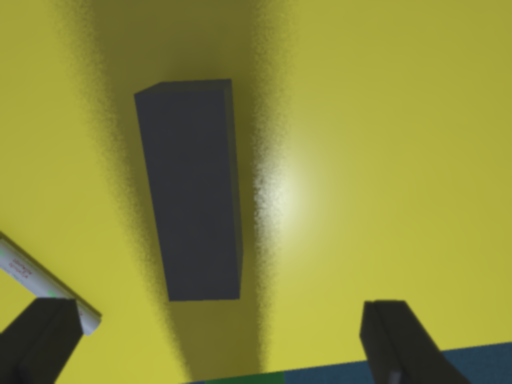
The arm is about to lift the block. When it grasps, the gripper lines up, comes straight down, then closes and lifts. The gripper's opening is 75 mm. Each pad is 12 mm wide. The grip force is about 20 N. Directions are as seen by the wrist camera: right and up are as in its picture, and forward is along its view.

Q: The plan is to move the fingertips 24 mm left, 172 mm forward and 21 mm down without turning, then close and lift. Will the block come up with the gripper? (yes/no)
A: yes

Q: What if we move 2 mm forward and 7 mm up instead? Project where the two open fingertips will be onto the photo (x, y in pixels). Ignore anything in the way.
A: (84, 288) and (358, 290)
